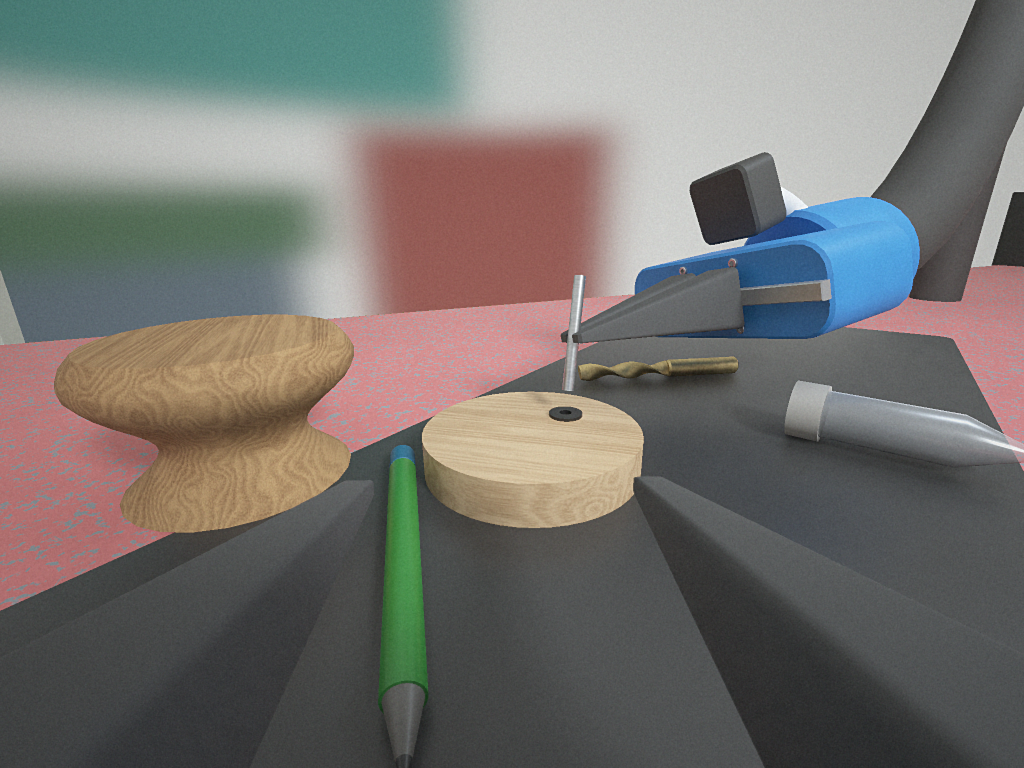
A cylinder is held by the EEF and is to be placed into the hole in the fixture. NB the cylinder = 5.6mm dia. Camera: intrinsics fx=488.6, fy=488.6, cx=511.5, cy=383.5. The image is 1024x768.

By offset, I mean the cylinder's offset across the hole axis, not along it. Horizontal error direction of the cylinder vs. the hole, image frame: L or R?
R
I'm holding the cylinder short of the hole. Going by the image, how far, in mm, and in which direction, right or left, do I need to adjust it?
1 mm, left
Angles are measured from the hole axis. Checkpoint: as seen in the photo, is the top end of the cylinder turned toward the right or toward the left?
right
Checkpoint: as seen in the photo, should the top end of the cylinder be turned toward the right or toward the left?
left
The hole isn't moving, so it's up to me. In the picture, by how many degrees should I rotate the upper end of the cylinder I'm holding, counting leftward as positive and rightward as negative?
5°
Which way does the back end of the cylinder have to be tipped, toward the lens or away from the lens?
Toward the lens
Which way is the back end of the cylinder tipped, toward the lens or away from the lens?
Away from the lens
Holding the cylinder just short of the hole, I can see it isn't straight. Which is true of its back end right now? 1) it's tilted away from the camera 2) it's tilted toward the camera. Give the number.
1
